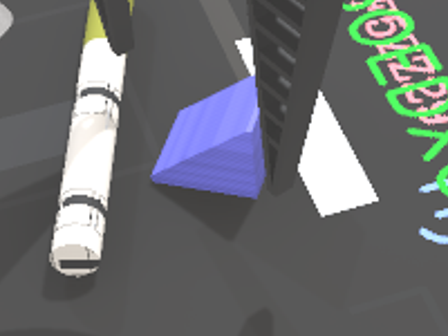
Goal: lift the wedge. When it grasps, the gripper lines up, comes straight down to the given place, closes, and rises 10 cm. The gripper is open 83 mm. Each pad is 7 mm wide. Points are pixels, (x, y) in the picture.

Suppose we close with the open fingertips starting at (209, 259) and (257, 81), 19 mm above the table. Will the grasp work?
Yes
